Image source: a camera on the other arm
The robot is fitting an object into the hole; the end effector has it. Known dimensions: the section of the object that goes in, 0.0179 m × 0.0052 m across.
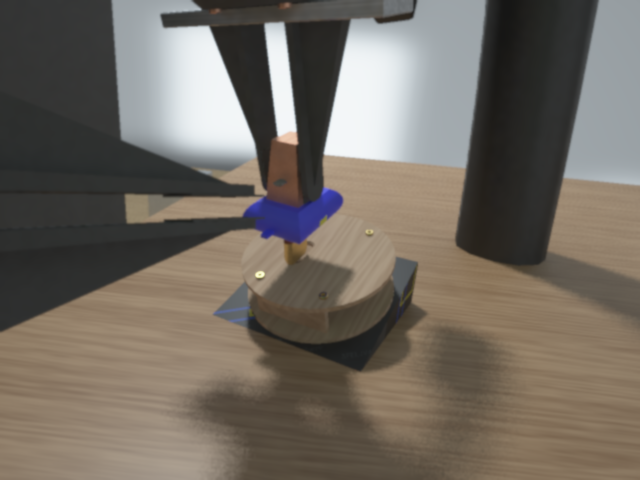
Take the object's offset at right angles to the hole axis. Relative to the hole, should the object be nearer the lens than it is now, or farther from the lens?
Farther
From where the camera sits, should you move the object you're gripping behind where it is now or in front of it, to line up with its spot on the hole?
Behind
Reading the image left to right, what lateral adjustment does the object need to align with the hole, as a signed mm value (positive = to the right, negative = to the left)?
+3.0 mm
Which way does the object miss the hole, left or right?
left
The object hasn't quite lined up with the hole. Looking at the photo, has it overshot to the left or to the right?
It has overshot to the left.
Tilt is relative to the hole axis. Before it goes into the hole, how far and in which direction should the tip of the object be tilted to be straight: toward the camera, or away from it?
2° away from the camera
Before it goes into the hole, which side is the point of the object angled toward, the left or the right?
It's angled toward the left.
